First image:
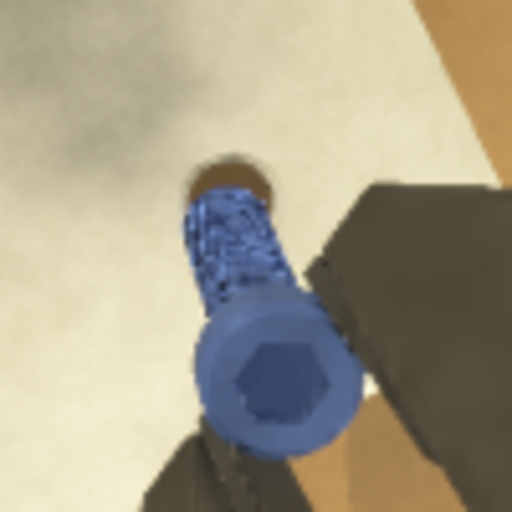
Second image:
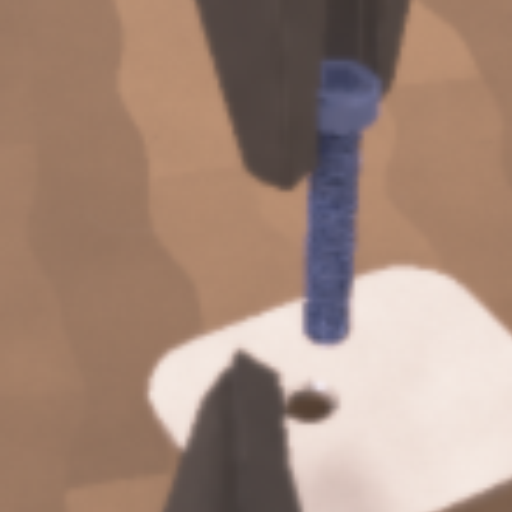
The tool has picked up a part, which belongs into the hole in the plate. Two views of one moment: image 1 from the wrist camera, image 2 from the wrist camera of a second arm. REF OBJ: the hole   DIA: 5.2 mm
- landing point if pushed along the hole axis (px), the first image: [201, 187]

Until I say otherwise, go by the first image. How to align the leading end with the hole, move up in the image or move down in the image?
down

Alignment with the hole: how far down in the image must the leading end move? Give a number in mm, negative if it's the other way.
1
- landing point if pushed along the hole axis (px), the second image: [327, 408]
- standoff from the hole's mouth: 11 mm
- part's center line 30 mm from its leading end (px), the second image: [338, 85]
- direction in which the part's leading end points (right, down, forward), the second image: [0.00, 0.84, 0.54]
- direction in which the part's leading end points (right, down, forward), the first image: [0.05, -0.27, 0.96]
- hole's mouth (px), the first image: [231, 205]
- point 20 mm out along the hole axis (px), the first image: [283, 286]

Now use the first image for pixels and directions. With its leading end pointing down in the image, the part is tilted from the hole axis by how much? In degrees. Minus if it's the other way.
-1
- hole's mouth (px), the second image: [309, 401]
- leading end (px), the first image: [225, 228]
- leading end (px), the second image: [326, 331]
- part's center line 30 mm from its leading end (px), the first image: [280, 379]

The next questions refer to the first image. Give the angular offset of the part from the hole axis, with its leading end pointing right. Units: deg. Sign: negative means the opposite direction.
3

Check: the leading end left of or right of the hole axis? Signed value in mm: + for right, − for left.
-2

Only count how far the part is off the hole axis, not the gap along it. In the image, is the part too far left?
Yes
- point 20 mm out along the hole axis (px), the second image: [306, 254]
